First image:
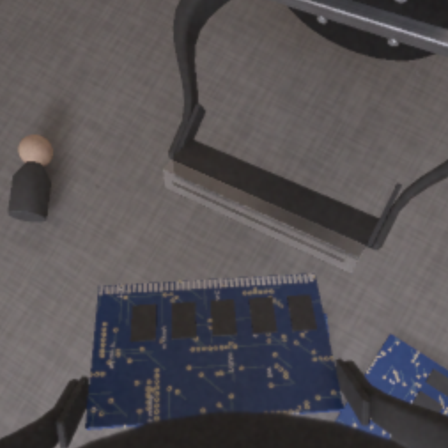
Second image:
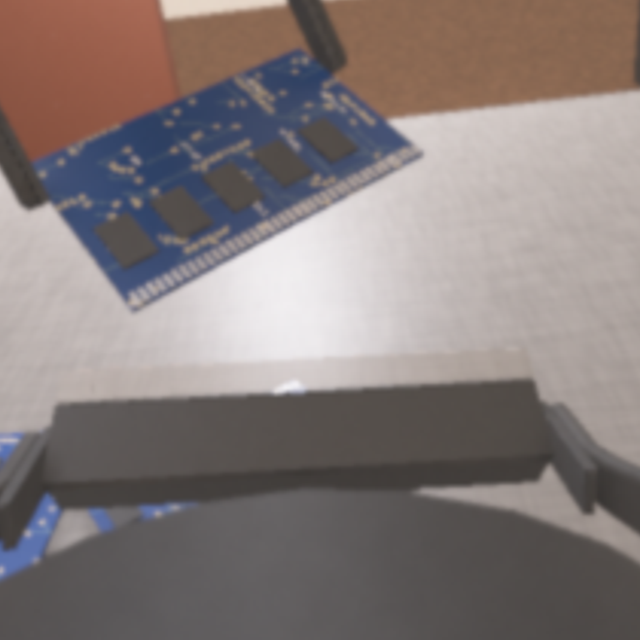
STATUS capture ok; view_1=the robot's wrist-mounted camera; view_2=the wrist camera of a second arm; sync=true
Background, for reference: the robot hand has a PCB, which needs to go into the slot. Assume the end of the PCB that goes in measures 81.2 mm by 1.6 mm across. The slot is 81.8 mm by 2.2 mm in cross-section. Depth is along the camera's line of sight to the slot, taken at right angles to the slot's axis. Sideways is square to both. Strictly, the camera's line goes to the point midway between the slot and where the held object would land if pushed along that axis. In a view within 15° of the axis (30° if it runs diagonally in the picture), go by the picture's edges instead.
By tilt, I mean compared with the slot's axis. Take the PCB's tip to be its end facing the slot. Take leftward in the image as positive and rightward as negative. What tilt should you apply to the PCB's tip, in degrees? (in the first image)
-31.8°
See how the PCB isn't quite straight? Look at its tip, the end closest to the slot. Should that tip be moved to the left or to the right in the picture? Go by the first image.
Right
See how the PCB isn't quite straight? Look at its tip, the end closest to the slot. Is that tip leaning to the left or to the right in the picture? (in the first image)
Left
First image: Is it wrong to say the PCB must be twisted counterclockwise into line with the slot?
Yes
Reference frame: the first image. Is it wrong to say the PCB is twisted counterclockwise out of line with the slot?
No
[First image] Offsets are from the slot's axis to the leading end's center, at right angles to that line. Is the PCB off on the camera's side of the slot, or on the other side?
the camera's side
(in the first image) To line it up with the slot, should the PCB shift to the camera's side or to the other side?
the other side
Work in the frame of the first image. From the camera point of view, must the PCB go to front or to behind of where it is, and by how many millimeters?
To behind, 2.6 mm
